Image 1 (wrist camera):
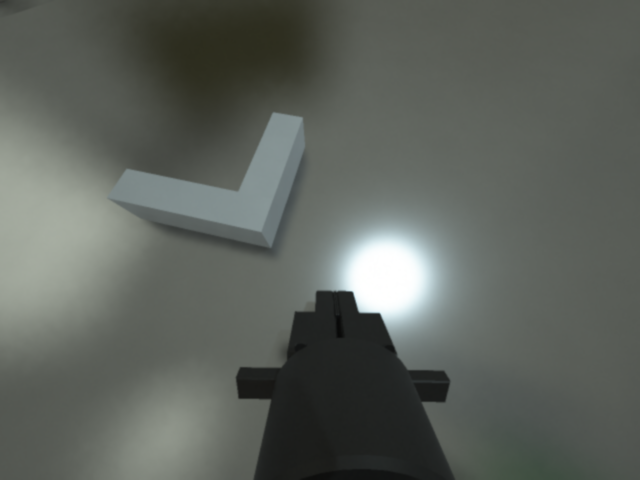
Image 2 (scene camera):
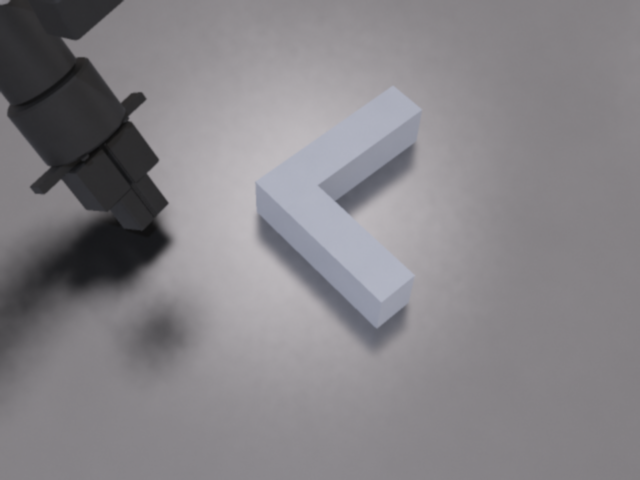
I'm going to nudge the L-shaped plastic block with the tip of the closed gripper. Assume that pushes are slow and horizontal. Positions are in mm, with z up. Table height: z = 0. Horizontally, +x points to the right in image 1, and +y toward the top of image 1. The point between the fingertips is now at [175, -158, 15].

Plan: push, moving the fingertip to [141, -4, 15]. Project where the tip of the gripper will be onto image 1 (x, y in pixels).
[293, 135]

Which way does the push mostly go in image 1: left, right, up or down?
up

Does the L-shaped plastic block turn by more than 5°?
Yes
